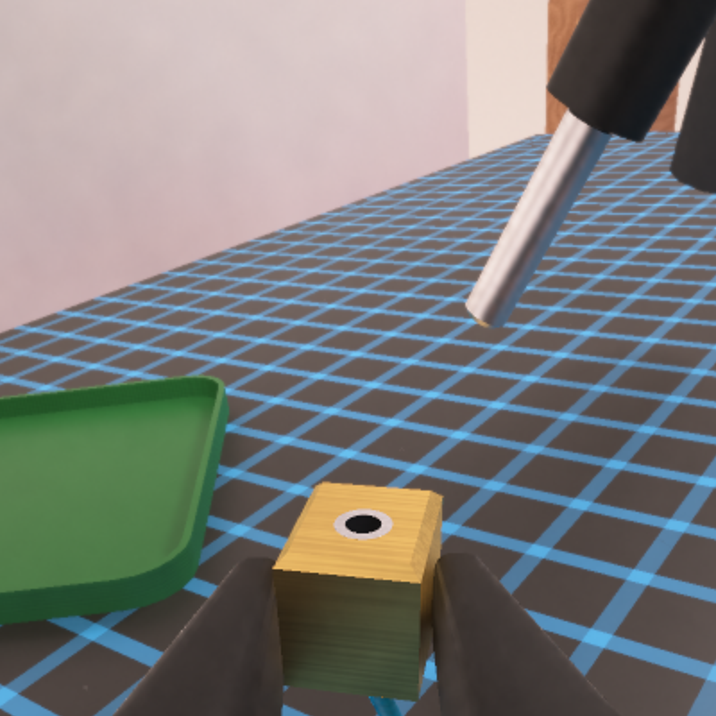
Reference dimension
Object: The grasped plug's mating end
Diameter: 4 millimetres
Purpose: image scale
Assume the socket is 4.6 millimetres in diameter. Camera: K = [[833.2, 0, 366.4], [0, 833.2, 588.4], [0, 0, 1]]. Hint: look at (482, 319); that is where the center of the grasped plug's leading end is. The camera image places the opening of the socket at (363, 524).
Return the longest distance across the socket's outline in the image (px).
37 px
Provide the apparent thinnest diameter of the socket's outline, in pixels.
19 px
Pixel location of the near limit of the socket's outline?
(362, 533)
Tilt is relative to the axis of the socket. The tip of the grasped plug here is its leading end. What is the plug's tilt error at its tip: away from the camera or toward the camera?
The tip is off by 8° away from the camera.
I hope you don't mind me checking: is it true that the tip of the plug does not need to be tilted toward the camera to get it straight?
No
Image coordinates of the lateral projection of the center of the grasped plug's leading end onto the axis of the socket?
(357, 277)
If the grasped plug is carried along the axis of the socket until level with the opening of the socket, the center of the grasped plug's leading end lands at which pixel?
(465, 589)
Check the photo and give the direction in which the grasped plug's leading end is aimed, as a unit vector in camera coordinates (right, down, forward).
[-0.38, 0.66, 0.65]
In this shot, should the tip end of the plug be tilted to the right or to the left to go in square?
It should be tilted to the right.
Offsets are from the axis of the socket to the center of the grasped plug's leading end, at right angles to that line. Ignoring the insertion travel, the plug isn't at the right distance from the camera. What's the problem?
It's too close to the camera.
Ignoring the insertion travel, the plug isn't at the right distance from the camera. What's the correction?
Move it farther from the camera.
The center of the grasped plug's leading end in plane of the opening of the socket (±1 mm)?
No
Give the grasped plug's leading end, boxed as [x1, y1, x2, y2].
[468, 310, 496, 328]
